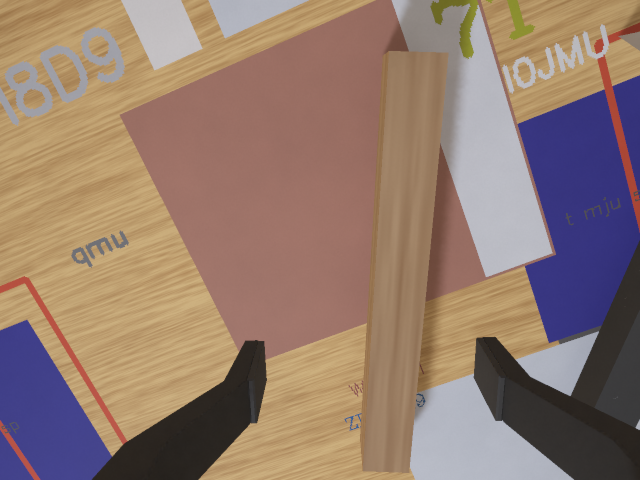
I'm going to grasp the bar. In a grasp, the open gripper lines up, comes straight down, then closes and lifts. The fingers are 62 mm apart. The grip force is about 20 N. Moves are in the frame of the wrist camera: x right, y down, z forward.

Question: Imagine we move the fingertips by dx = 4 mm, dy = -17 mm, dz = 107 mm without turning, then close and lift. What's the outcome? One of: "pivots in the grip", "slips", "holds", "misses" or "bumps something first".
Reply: bumps something first

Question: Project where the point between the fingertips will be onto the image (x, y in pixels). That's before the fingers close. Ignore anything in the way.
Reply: (356, 276)

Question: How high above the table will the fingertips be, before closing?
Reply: 13 mm

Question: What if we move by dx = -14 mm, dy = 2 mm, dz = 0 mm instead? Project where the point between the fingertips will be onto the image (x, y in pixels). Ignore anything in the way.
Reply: (323, 364)
